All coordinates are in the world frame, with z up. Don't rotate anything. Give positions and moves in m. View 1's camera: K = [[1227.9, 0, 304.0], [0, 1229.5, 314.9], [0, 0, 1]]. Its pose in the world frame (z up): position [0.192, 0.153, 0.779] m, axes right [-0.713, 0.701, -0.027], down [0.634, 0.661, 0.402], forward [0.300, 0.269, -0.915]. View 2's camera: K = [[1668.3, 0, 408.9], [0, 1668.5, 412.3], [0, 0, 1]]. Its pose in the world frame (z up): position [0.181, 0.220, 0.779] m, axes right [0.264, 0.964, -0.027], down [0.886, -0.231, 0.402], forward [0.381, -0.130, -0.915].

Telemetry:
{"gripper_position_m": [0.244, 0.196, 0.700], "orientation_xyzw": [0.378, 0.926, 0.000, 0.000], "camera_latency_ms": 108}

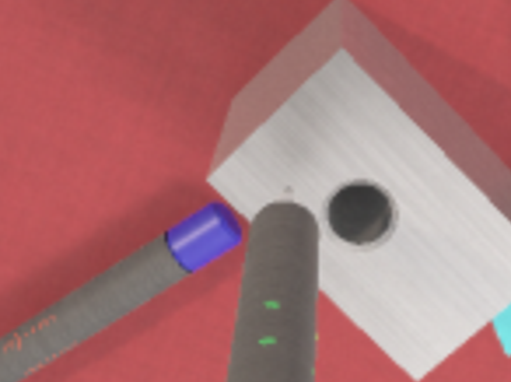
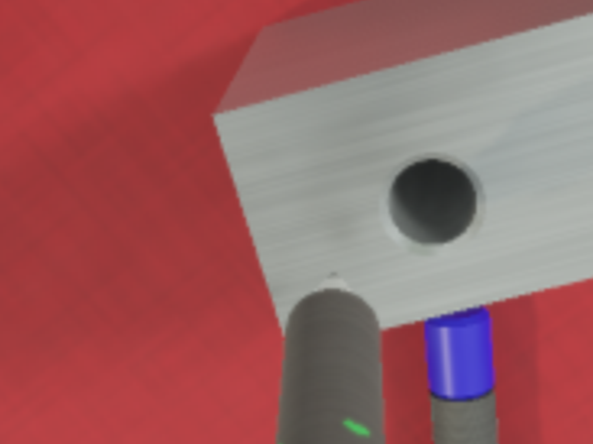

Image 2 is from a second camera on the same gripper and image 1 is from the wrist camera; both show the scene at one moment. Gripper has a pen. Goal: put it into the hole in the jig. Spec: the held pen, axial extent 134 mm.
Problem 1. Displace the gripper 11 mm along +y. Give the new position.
[0.244, 0.207, 0.700]
